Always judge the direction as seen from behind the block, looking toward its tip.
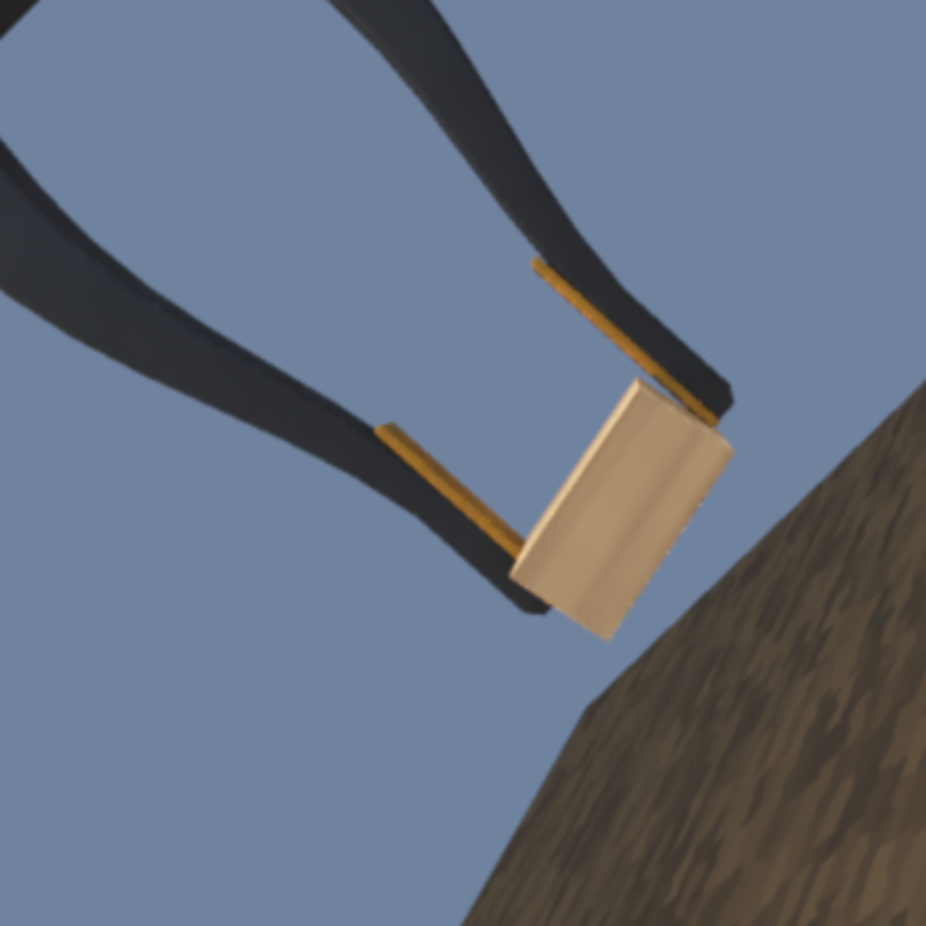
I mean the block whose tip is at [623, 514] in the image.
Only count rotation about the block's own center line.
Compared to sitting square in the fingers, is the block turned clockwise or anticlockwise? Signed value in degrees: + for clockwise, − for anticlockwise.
8
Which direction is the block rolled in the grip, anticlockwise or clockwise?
clockwise
